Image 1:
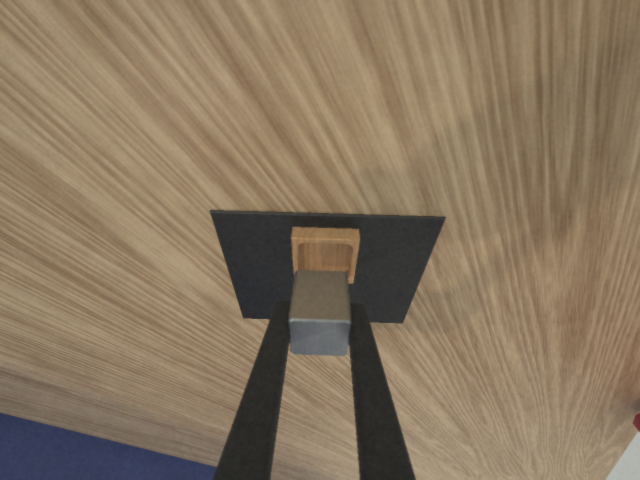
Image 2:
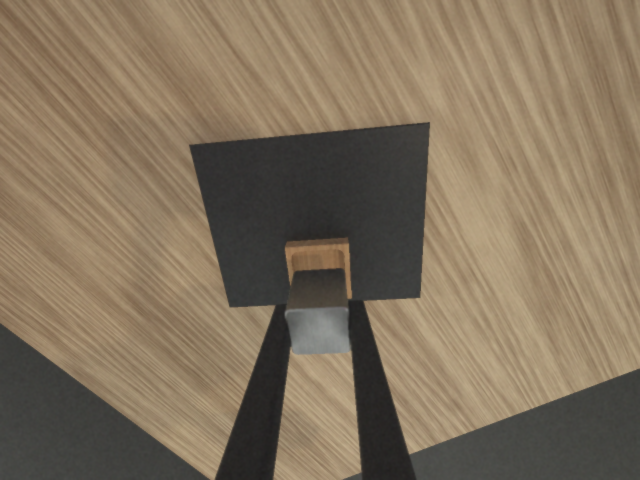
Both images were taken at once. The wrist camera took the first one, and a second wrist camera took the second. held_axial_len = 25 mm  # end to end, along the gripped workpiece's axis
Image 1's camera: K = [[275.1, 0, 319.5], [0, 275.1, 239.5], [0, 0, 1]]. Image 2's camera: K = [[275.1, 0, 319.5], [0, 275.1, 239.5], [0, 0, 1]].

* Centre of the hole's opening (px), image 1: (324, 262)
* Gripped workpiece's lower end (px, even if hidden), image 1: (320, 288)
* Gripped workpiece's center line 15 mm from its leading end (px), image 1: (320, 316)
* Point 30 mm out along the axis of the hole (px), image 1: (323, 318)
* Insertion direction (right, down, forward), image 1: [0.03, -0.67, 0.74]
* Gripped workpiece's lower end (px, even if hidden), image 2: (320, 289)
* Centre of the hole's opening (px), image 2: (319, 274)
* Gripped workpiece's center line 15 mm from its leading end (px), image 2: (319, 313)
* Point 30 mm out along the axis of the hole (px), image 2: (315, 312)
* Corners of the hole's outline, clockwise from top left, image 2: (290, 252), (343, 248), (346, 294), (296, 297)
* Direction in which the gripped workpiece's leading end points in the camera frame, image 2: [0.03, -0.45, 0.89]
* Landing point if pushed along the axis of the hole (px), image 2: (322, 273)
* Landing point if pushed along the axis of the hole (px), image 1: (321, 263)
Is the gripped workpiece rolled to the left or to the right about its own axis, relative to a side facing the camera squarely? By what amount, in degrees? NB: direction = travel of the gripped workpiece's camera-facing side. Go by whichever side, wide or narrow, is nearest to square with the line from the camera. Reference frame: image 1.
0°
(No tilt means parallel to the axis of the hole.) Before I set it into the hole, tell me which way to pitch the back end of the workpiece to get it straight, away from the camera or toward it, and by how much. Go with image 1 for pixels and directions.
Away from the camera by 5°
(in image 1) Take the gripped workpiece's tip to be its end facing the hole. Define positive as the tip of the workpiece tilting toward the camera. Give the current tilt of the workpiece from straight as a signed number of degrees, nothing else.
-5
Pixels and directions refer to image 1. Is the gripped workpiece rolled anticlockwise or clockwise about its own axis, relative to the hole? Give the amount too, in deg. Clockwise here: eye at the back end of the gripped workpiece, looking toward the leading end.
0°
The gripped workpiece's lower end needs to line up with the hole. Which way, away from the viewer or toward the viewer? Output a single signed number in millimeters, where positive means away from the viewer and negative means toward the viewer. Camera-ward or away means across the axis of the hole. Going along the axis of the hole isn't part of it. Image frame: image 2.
0.6
